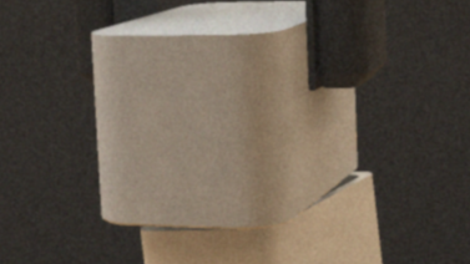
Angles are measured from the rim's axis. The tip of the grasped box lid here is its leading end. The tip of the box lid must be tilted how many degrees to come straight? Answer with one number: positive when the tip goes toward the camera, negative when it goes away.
+2°
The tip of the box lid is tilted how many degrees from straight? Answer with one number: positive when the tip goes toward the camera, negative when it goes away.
-2°
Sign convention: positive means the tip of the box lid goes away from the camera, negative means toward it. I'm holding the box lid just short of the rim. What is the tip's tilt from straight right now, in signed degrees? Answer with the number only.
2
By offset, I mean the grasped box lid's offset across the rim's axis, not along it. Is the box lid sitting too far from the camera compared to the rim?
No
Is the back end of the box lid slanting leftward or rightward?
It slants rightward.
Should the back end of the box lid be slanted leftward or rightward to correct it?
It should be slanted leftward.
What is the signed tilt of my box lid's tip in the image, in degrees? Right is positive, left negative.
-4°
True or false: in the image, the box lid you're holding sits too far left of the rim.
True
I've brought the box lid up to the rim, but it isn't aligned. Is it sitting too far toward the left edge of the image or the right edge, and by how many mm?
The left edge, 3.1 mm
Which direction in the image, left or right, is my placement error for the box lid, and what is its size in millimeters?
Left, 3.1 mm
